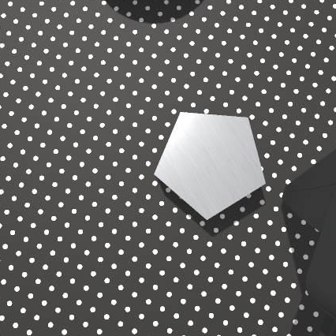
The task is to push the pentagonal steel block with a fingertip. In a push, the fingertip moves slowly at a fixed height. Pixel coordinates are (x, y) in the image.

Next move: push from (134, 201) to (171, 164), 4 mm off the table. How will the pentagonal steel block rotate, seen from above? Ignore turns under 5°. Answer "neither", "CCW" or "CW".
CW
